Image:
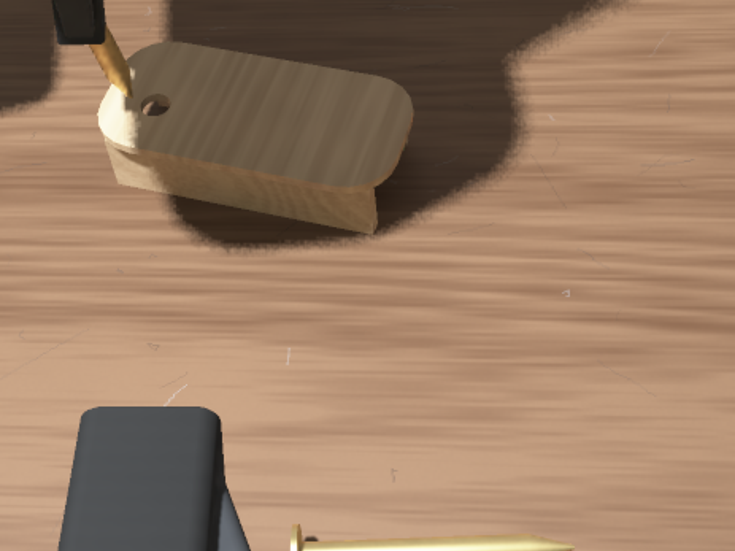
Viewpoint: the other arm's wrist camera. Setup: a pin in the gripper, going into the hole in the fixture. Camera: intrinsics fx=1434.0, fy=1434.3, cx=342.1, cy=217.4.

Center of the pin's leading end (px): (131, 97)
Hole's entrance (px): (155, 105)
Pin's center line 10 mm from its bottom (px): (113, 64)
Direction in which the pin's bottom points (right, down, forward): [0.24, 0.59, 0.77]
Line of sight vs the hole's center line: 44°
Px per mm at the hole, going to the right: 4.9
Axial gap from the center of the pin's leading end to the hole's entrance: 1.4 mm
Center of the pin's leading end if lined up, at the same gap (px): (154, 100)
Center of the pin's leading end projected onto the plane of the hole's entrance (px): (132, 102)
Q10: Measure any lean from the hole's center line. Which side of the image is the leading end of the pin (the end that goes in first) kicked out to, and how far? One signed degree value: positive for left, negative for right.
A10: -9°
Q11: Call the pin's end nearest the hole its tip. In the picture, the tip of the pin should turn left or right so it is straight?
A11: left
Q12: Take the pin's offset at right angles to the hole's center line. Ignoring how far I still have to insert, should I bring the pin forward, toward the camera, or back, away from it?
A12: I should bring it forward.
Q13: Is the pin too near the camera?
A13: No
